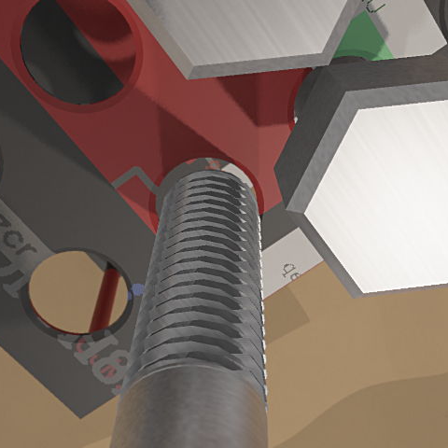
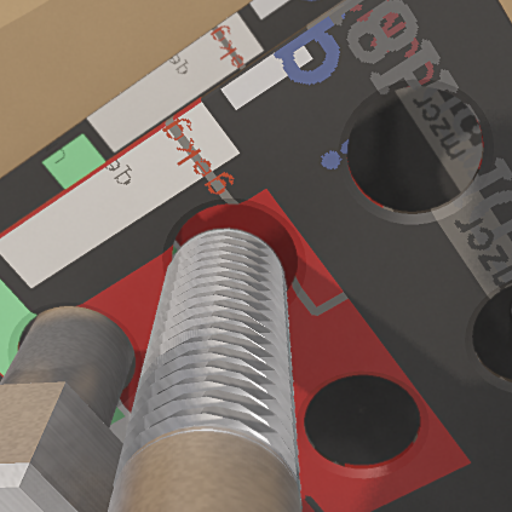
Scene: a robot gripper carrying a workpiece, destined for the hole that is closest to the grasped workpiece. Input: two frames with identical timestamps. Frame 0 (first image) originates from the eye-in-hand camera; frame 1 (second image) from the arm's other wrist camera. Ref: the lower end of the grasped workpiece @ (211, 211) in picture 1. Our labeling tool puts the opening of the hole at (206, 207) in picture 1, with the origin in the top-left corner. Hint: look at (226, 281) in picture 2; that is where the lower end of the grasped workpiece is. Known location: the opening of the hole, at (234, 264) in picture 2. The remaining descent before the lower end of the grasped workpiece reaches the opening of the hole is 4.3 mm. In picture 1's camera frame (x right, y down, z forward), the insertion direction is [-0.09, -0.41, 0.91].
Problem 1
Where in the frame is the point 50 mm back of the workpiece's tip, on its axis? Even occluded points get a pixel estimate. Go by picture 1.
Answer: (196, 380)
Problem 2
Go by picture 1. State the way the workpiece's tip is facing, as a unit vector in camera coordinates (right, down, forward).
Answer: [-0.03, -0.49, 0.87]
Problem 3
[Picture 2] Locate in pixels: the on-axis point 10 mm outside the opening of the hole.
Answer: (228, 293)
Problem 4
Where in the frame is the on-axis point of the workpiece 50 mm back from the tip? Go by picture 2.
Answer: (210, 465)
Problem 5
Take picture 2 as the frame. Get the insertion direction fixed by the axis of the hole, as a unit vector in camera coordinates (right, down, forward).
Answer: [0.04, -0.42, 0.91]
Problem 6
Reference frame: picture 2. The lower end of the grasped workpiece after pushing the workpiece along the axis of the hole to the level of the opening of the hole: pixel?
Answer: (228, 269)
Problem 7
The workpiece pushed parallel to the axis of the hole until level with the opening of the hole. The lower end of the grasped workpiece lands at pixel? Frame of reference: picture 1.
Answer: (211, 203)
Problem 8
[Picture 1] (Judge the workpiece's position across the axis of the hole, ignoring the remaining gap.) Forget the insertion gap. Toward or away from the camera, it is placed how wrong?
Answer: Too much toward the camera
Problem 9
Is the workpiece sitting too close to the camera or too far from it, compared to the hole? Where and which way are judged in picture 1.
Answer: Too close
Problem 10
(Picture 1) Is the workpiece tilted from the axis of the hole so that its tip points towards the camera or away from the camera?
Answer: Towards
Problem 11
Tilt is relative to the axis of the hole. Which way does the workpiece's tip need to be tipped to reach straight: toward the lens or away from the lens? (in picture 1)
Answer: Away from the lens, by 5°.
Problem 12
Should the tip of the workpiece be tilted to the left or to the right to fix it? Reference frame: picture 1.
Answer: The tip should be tilted to the left.
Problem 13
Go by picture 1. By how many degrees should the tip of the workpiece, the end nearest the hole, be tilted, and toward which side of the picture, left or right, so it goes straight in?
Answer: 3° to the left
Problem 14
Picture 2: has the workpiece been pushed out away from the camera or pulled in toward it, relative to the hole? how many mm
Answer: pushed out away from the camera, 1 mm
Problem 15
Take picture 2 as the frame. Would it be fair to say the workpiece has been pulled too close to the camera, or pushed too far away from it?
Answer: pushed
